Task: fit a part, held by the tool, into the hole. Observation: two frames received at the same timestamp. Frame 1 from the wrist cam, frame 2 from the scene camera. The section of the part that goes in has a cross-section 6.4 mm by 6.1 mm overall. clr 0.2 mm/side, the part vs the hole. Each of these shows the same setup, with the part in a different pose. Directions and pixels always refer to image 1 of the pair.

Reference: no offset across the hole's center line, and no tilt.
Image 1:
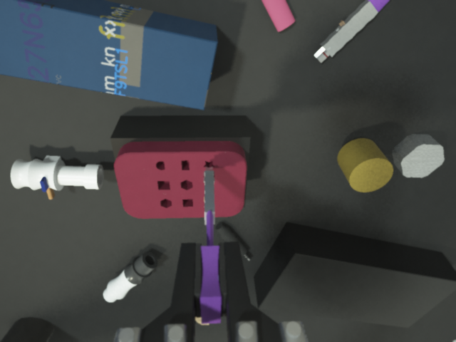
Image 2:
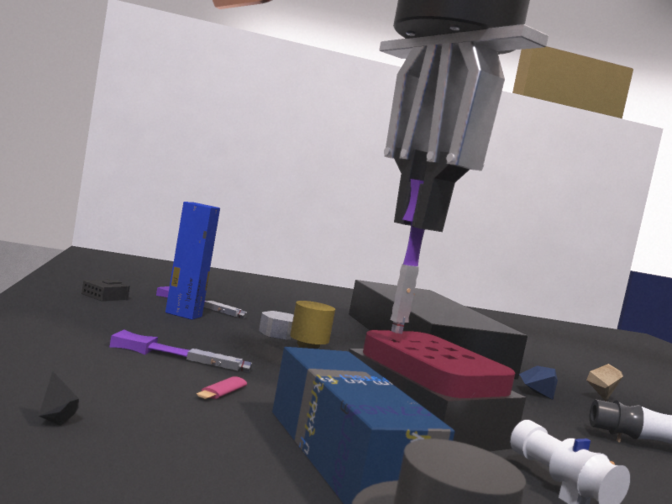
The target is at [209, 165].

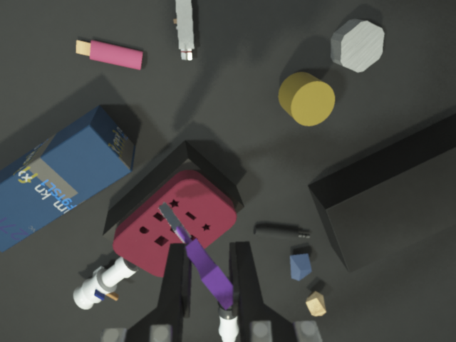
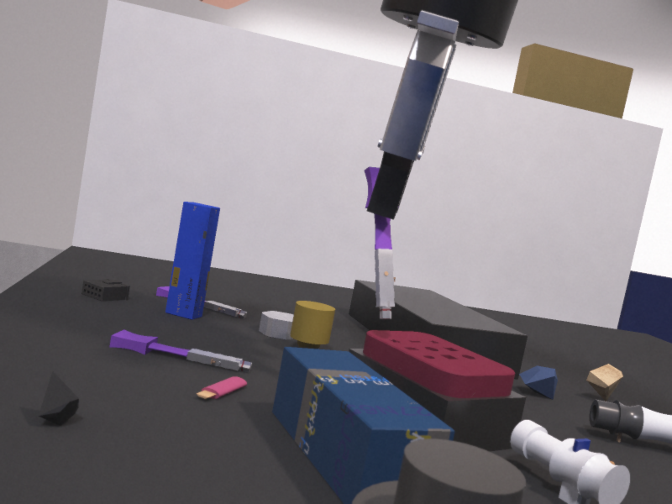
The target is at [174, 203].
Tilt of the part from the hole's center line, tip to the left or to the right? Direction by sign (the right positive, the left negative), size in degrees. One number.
-14
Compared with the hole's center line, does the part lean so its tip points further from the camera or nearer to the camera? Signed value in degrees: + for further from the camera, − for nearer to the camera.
14
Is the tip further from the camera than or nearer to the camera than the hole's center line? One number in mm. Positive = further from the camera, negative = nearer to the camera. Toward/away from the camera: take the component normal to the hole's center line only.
-7.3
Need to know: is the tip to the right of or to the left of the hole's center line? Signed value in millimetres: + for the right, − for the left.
-6.6
